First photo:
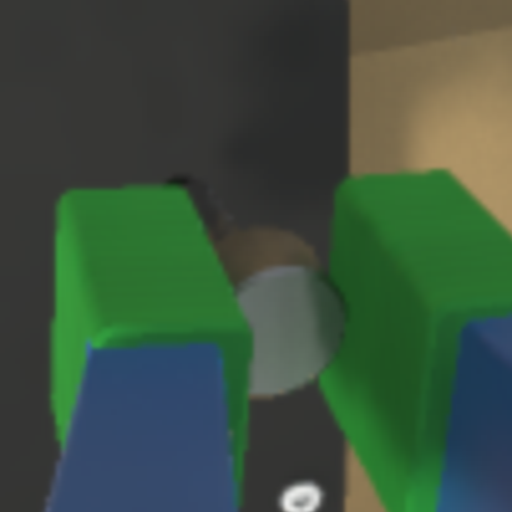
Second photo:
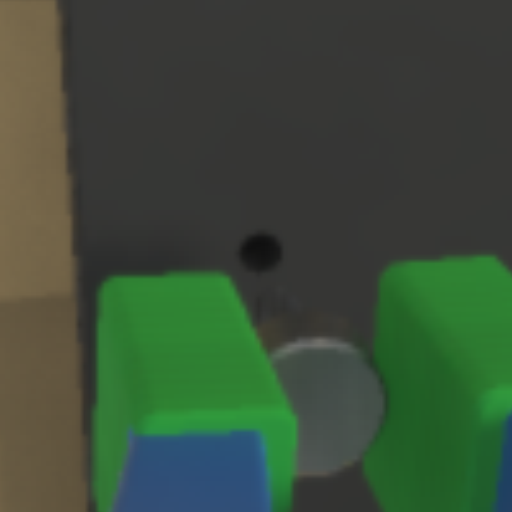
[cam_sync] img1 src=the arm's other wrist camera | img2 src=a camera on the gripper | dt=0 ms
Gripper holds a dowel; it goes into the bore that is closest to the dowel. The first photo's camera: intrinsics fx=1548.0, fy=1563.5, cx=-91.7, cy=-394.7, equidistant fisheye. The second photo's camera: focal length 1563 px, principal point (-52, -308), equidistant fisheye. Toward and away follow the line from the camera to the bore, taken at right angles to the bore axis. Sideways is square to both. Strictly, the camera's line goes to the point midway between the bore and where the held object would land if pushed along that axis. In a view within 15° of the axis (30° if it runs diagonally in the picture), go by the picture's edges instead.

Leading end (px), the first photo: (193, 198)
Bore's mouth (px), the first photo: (181, 196)
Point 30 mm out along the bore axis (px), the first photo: (240, 325)
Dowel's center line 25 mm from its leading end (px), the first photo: (270, 322)
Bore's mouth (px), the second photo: (260, 253)
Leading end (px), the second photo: (275, 304)
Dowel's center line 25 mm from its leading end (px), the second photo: (310, 401)
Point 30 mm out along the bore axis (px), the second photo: (328, 376)
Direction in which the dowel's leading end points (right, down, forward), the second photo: [0.09, 0.06, 0.99]
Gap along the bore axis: 7.3 mm
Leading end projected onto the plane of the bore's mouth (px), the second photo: (260, 277)
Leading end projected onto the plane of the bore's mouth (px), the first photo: (180, 171)
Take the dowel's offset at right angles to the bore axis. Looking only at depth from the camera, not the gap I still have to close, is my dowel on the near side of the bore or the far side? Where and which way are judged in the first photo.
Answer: It's on the near side.
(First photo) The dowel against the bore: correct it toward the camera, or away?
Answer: away
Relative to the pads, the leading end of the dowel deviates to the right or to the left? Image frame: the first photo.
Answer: Left
